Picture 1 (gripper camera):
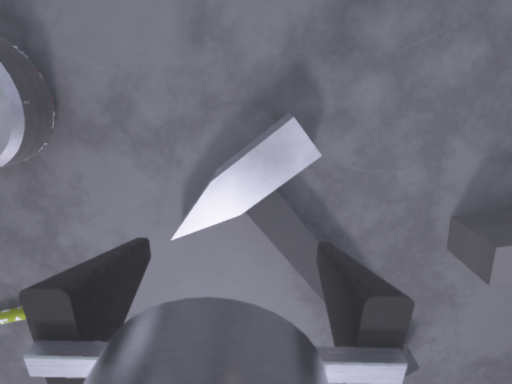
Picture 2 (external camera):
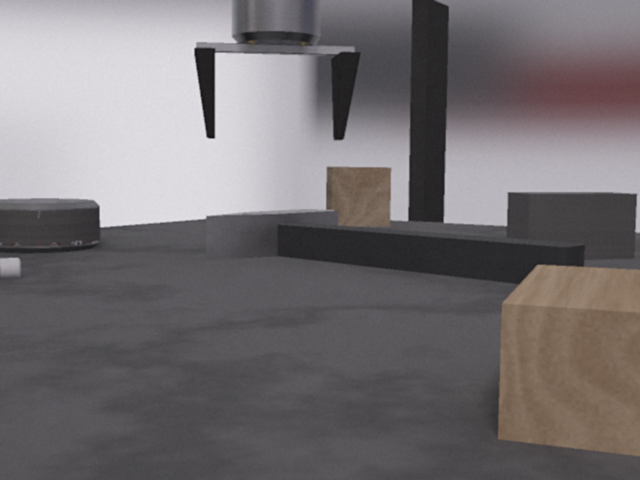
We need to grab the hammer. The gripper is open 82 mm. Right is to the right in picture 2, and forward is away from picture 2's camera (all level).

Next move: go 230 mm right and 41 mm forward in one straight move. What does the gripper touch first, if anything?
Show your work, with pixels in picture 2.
Path of the gripper's tip: (275, 139) to (590, 143)
Height above the table: 80 mm to 80 mm
Nothing is in the way.
Answer: Nothing
